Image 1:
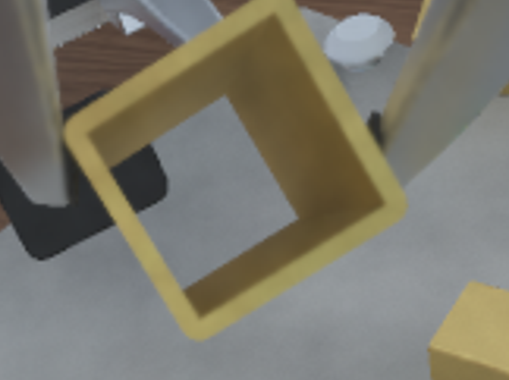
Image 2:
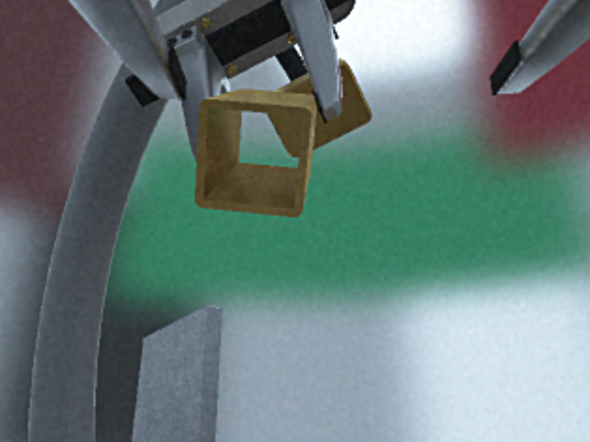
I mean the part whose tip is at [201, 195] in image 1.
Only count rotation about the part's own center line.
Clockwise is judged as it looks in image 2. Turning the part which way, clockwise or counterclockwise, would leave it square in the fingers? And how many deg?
Counterclockwise, 31°
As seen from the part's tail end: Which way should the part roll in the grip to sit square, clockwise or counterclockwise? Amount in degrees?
Clockwise, 31°
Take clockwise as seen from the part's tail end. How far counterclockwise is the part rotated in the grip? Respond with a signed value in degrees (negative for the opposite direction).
+31
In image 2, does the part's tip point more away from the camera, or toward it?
Toward
